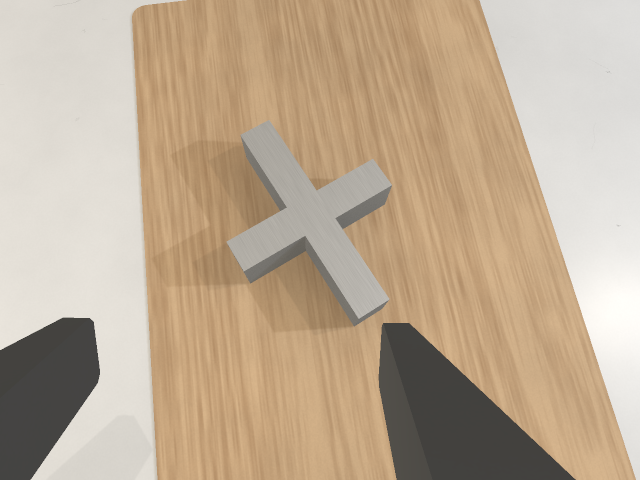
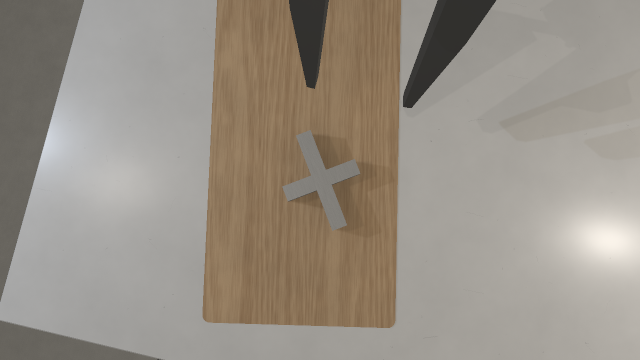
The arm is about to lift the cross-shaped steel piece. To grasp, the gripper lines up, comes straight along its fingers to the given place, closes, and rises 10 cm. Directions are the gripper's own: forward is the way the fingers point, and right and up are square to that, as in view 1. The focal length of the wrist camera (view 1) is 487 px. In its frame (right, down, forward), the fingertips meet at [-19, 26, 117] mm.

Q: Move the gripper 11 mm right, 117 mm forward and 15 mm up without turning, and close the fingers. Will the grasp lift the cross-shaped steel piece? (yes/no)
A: no

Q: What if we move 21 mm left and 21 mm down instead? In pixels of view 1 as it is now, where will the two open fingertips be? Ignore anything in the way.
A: [24, 419] and [294, 423]

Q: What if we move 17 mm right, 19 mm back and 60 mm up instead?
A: [110, 86] and [517, 94]

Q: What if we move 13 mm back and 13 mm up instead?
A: [63, 324] and [390, 329]
